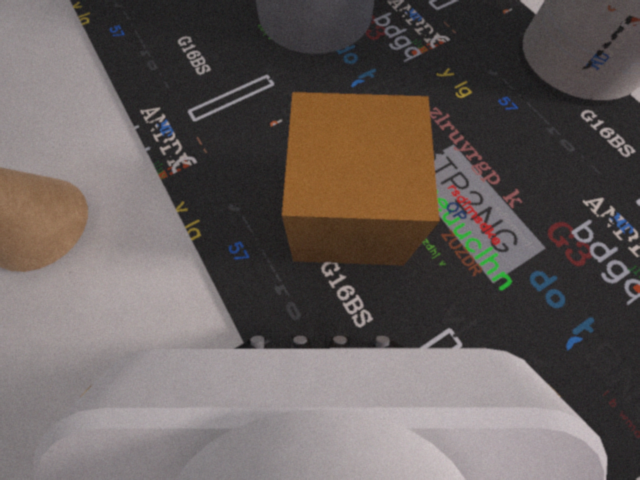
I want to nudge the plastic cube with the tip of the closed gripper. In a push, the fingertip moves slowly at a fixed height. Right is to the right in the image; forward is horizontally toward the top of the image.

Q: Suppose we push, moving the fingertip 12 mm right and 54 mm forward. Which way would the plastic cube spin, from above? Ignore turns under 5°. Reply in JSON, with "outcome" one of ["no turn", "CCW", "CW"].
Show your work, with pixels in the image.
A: The push goes from (320, 336) to (346, 218).
In the image, it goes mostly up.
The center of mass is at (353, 187). Projected to the push's height, it's at (351, 200).
The push's line passes through the center of mass.
Pushing up, through the center of mass, slides it with almost no turn.
Answer: {"outcome": "no turn"}

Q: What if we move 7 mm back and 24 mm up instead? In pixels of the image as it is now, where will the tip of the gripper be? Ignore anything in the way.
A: (320, 352)

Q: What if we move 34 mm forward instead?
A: (319, 257)

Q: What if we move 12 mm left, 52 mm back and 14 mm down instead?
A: (289, 473)
